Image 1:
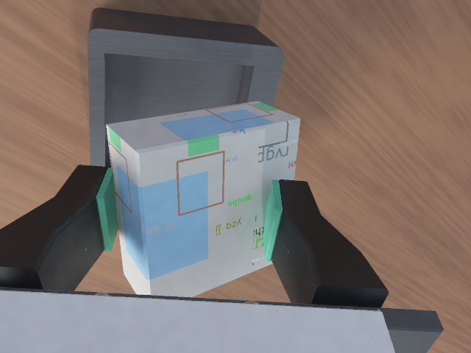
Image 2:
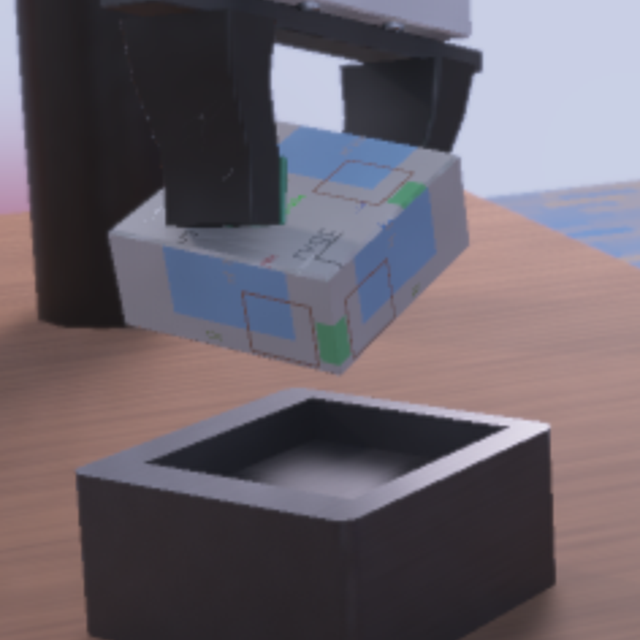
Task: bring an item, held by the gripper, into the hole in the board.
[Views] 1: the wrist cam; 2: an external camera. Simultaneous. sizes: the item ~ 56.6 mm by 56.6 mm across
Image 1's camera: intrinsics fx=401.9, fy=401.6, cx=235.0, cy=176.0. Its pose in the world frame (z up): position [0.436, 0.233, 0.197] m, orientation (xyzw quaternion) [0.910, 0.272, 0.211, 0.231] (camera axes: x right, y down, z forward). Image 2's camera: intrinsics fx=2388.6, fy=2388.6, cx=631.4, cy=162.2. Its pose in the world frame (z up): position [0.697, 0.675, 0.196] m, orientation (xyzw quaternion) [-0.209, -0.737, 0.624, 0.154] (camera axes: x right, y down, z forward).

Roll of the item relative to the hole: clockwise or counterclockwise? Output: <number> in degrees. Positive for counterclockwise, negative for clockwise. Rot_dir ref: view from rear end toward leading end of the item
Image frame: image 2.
5
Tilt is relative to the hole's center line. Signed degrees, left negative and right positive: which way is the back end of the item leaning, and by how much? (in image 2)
-4°
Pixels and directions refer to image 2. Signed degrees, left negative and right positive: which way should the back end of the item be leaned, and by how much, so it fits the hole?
+4°
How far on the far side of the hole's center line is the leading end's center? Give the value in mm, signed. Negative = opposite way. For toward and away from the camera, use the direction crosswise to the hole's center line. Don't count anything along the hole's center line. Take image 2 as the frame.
3
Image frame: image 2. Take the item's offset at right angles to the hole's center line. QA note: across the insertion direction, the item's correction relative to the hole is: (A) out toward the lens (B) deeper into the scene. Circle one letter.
A
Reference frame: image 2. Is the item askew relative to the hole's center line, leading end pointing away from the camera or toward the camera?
away
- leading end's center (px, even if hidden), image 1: (190, 185)
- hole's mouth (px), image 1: (177, 127)
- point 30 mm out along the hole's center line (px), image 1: (188, 163)
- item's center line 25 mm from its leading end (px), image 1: (226, 215)
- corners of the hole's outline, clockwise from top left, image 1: (104, 53), (254, 65), (232, 184), (105, 185)
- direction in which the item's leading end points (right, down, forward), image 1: [-0.55, -0.38, 0.74]
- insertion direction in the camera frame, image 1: [-0.26, -0.54, 0.80]
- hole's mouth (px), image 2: (330, 444)
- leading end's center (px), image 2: (301, 286)
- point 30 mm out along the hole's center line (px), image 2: (323, 317)
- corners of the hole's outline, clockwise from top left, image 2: (143, 463), (311, 397), (511, 426), (352, 499)
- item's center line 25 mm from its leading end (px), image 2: (287, 192)
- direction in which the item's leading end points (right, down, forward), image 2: [0.06, 0.87, 0.49]
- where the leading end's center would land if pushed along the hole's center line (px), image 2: (310, 441)
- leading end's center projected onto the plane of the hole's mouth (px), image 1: (176, 139)
